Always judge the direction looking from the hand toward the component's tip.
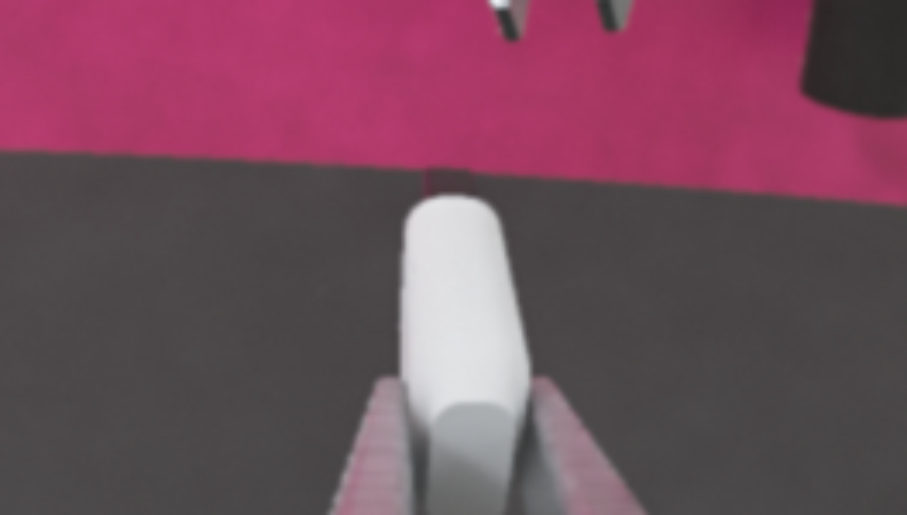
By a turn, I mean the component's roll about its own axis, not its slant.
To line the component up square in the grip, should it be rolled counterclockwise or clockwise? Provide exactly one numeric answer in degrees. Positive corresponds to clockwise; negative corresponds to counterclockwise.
-2
